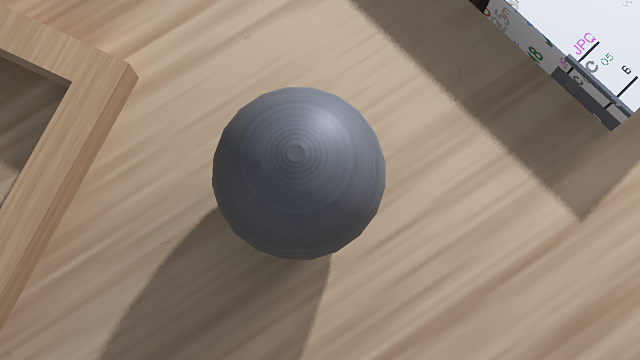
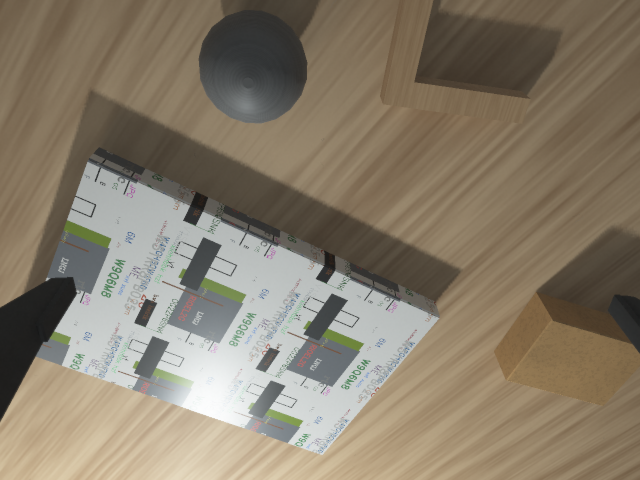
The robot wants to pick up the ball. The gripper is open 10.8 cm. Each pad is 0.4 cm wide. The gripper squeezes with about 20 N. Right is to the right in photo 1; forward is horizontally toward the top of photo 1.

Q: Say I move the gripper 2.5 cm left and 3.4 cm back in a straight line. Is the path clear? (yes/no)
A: yes
